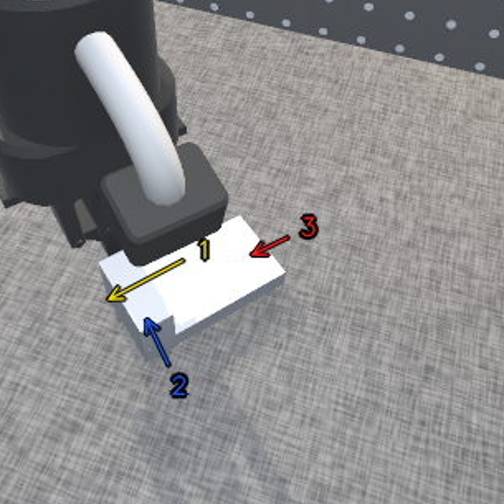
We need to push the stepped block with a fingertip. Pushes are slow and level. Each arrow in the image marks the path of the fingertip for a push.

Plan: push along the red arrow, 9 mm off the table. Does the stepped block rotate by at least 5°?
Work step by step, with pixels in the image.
The push goes from (287, 237) to (252, 254).
In the image, it goes mostly left.
The center of mass is at (180, 287).
The push's line passes through the center of mass.
Pushing left, through the center of mass, slides it with almost no turn.
Answer: No.
